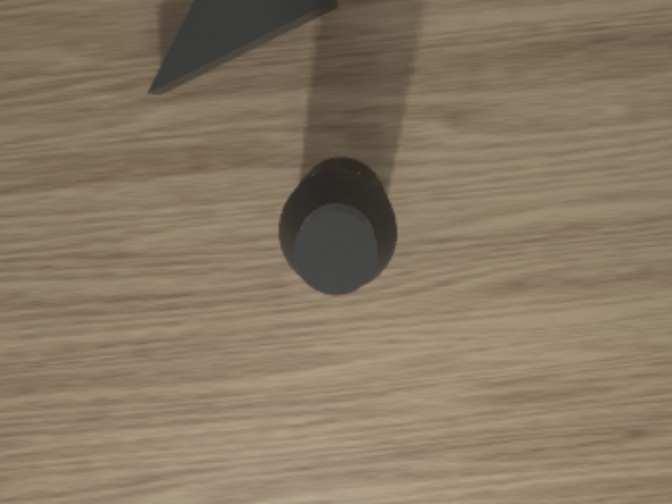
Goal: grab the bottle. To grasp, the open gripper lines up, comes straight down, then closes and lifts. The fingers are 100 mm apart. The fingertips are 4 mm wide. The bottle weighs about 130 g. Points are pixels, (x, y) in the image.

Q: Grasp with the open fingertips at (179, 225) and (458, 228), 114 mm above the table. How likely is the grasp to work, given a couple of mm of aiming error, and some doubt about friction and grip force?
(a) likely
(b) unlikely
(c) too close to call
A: c
